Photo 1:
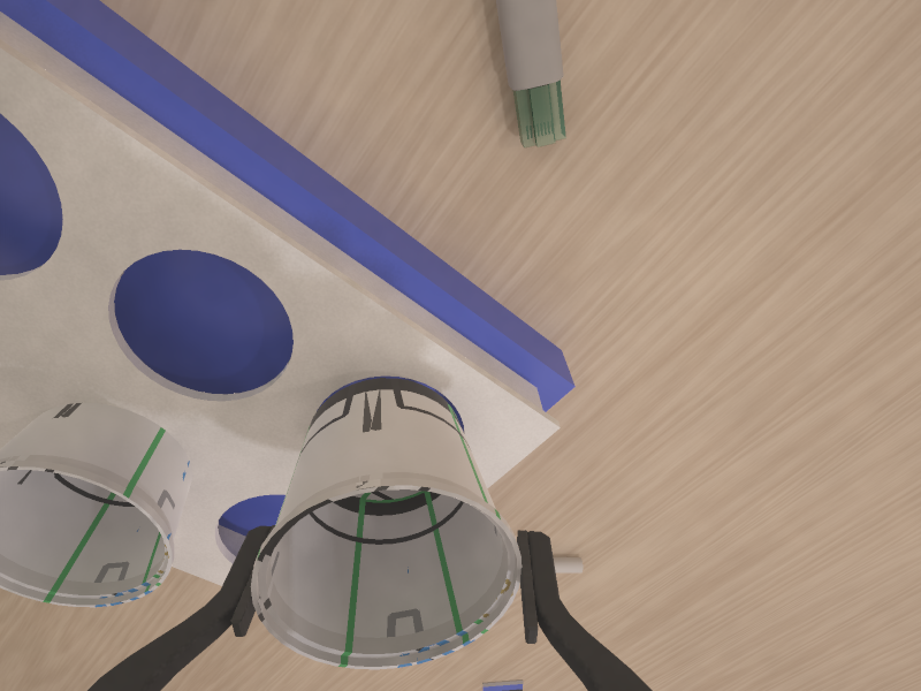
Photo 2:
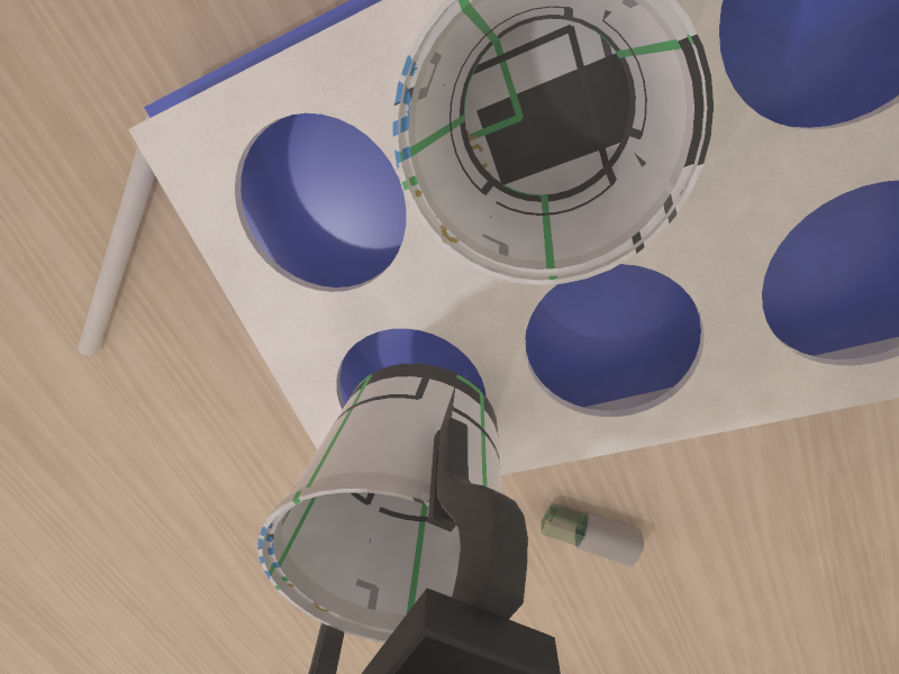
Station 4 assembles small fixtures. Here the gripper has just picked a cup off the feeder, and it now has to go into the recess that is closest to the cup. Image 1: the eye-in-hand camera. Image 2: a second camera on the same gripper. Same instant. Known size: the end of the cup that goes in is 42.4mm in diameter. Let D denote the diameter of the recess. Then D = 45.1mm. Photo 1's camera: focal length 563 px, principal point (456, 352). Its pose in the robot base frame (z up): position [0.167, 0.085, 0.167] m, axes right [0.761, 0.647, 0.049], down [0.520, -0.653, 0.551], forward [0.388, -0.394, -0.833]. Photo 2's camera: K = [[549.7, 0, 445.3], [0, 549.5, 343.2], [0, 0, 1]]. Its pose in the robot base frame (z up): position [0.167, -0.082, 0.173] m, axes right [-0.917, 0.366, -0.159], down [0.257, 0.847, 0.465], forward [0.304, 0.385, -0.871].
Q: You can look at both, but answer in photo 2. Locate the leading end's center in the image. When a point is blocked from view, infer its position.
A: (422, 423)

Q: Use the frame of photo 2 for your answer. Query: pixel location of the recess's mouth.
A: (410, 397)

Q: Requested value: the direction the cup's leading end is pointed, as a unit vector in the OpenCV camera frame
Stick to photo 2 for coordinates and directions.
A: [0.13, -0.56, 0.82]

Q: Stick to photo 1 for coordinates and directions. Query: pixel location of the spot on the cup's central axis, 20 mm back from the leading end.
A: (387, 493)

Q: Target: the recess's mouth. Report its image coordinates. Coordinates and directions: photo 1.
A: (388, 437)

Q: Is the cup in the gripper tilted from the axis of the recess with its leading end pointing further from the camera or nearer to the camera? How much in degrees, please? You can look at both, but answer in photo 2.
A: 6 deg nearer

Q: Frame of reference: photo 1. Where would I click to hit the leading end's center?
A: (385, 443)

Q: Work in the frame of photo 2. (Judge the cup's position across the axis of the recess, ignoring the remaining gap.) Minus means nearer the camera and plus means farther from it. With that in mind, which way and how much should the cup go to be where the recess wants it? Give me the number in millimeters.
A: -1.0 mm

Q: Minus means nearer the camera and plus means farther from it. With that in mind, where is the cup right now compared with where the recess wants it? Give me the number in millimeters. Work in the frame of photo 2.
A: +1.0 mm

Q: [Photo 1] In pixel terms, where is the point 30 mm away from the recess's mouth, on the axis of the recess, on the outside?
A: (382, 518)

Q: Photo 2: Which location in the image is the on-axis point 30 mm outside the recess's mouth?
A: (383, 463)

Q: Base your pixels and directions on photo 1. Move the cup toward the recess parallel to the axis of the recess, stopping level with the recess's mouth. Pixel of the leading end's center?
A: (387, 422)

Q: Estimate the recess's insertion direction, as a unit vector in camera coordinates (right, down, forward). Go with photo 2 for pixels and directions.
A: [0.16, -0.46, 0.87]

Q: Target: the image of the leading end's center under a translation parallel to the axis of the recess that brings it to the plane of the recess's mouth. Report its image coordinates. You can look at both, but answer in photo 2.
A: (427, 406)

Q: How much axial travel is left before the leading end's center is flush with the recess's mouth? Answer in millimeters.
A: 8.7 mm

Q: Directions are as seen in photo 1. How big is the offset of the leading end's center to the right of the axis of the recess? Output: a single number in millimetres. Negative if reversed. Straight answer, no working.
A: -0.8

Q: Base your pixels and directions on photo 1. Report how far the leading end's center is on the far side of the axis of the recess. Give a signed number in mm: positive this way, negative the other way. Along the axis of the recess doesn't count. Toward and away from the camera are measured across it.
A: -5.9
